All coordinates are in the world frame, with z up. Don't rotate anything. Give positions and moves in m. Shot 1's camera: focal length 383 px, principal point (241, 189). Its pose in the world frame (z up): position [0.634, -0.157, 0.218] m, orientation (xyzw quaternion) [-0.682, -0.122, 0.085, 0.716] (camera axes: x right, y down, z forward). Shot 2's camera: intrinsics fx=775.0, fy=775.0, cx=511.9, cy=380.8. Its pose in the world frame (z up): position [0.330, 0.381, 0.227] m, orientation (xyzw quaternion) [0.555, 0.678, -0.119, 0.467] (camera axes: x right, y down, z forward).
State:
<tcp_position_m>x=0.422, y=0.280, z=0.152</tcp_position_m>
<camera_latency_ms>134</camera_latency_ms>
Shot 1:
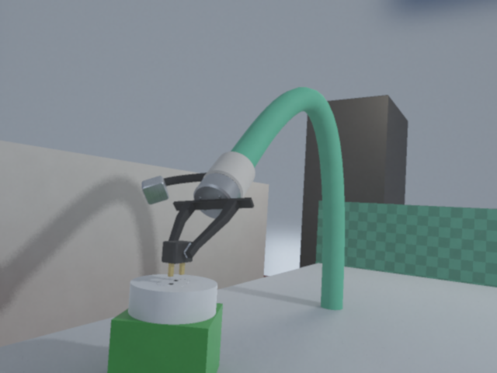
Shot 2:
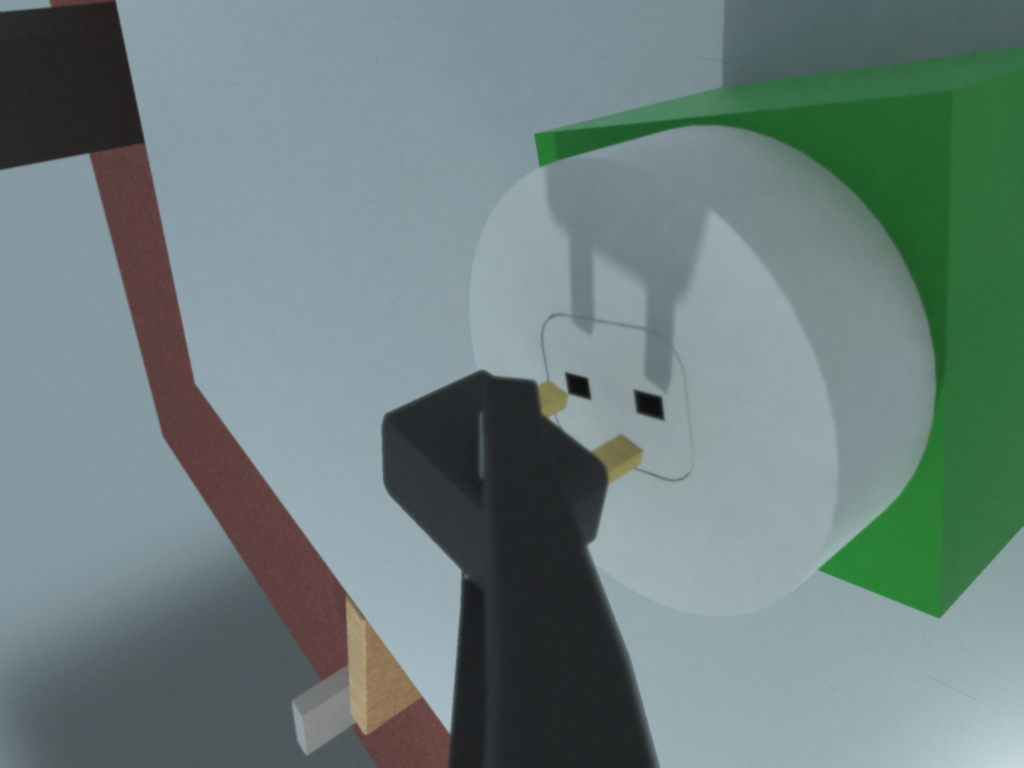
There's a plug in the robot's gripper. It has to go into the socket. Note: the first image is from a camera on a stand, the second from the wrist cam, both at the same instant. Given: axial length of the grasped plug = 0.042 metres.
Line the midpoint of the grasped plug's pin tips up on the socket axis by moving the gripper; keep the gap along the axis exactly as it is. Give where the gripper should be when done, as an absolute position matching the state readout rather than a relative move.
x=0.420, y=0.278, z=0.152

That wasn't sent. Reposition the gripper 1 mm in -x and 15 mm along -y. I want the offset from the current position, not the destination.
x=-0.001, y=-0.015, z=0.000
